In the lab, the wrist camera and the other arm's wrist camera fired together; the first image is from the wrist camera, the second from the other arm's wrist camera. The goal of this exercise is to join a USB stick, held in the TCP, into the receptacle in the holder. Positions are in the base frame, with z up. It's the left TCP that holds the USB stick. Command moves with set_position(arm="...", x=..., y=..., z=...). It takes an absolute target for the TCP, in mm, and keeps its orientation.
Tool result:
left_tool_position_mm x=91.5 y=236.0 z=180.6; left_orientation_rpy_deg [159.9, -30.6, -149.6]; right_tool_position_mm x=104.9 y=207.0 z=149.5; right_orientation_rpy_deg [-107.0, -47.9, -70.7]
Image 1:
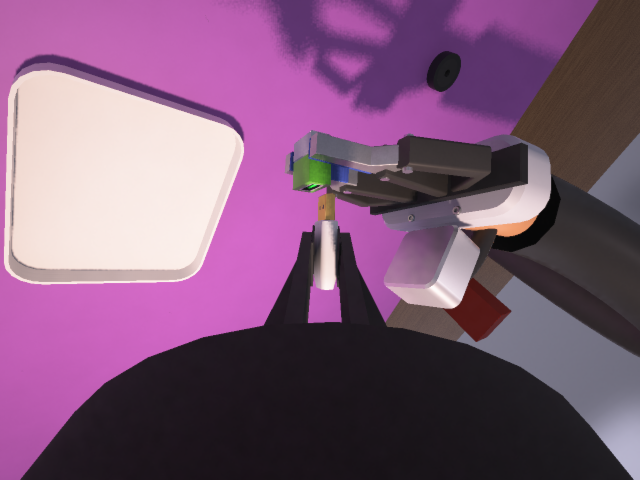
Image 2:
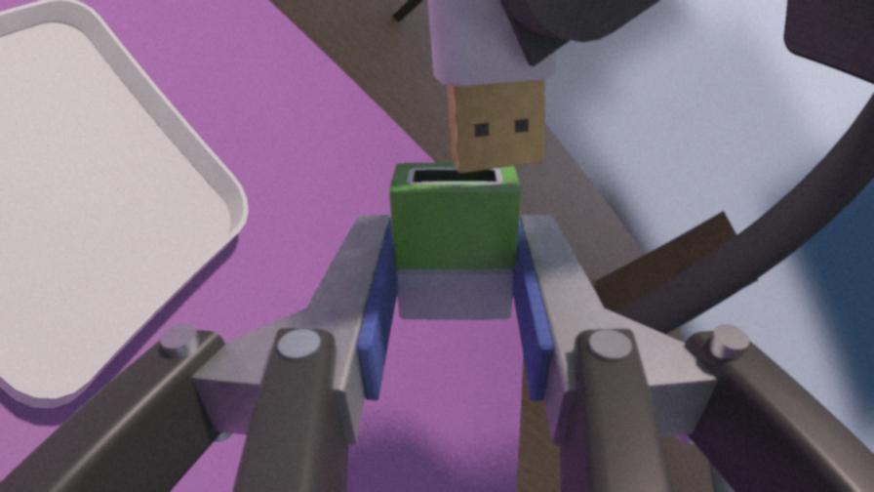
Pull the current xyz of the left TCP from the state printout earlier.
x=91.5 y=236.0 z=180.6
